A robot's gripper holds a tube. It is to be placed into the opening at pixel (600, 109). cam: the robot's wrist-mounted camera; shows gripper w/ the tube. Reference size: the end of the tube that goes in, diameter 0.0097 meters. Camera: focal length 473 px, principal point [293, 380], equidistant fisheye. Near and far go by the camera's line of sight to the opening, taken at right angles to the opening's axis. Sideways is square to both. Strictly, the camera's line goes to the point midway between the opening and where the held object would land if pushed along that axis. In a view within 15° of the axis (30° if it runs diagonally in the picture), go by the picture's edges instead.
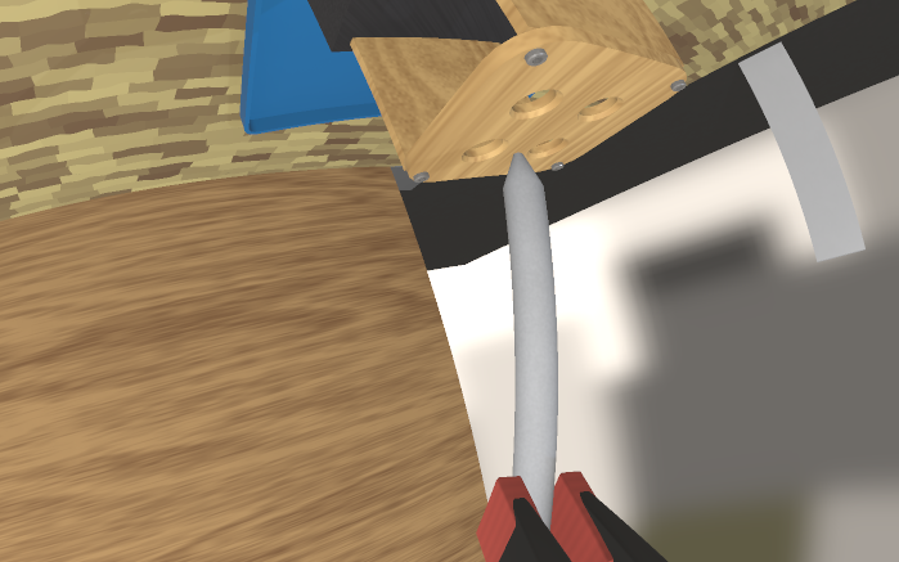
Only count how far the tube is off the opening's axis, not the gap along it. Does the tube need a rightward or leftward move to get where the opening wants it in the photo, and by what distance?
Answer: Rightward, 23.5 mm
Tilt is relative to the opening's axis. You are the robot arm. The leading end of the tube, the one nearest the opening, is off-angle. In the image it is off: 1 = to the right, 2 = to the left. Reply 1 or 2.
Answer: 1
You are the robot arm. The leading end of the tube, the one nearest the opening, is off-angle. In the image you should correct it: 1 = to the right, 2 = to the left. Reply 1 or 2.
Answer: 2
